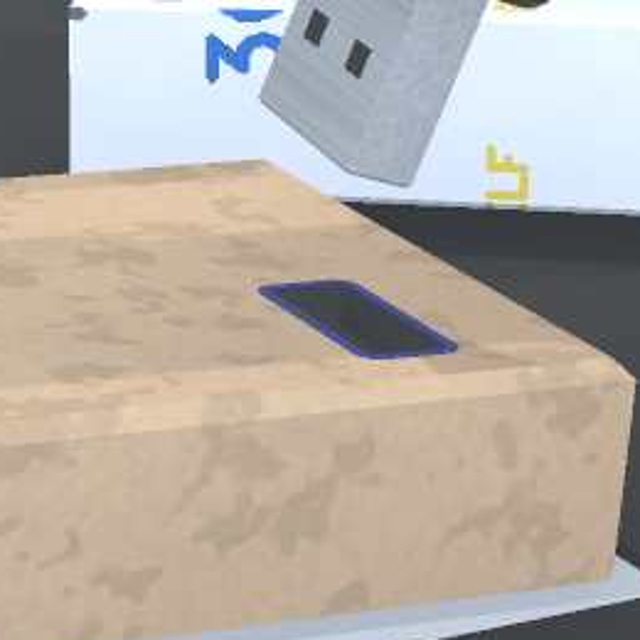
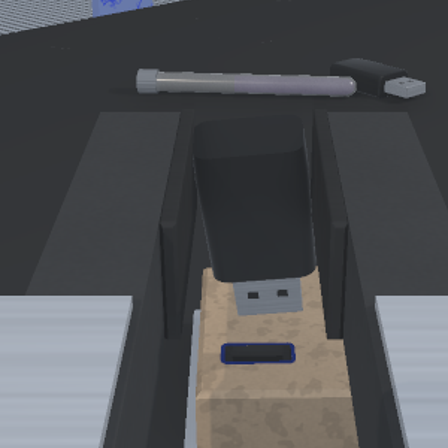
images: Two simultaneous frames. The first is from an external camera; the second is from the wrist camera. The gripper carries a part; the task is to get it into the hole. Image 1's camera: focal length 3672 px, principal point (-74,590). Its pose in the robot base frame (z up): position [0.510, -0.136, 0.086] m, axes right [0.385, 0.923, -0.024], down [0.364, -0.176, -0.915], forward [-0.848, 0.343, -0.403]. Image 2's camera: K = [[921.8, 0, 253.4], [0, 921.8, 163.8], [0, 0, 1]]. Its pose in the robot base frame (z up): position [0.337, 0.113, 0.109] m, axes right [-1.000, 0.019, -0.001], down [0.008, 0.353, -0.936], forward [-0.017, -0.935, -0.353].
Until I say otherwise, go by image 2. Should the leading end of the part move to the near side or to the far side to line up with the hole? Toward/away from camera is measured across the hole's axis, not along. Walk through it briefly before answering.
Image 2: leading end at (270,305), hole at (257,353)
Image 1: leading end at (331,144), hole at (356,318)
Let g be the gap along the axis, d the offset away from image 2's camera, and s the offset to the right in image 2
s ≈ 2.2 mm
In image 2 it looks 8.8 mm out along the axis: 0.81 g + 0.59 d = 8.8
In image 1 it looks -2.3 mm across the axis (right is positive): -0.88 d - 0.48 s = -2.3
Solving: g = 9.8 mm, d = 1.4 mm
So: Near side
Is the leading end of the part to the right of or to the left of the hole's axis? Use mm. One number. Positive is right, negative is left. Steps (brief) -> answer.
Leading end at (270,305), hole at (257,353)
Gap along the axis ≈ 9.9 mm
Pushed straight in, it lands at (269,348)
Its miss has a component of 11.8 px right
Scale that way ≈ 5.28 px/mm
Offset = 11.8 / 5.28 = 2.2 mm
So: 2.2
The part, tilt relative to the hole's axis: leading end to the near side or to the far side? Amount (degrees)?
17° to the far side
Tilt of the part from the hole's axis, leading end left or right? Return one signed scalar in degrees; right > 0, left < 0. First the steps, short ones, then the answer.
Leading end at (270,305)
30 mm back along its center line: (254,186)
If it were straight, that would be at (271,157)
The difference has a component of 16.8 px left
At about 5.95 px/mm, that's 16.8 / 5.95 = 2.8 mm
Its back end leans asin(2.8 / 30) = 5° that way, so its leading end points right
So: 5
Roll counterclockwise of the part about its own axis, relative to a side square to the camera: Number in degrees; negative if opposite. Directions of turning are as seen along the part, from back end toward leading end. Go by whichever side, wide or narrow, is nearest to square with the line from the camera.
-4
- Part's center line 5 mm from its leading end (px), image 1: (364,63)
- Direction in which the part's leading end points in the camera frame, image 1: [-0.34, 0.88, 0.34]
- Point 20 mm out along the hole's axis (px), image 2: (258,261)
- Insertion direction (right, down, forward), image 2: [0.00, 0.91, 0.42]
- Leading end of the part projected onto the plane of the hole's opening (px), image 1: (317,308)
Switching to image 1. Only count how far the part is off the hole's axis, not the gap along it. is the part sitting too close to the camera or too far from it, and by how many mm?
too far from the camera, 1.3 mm
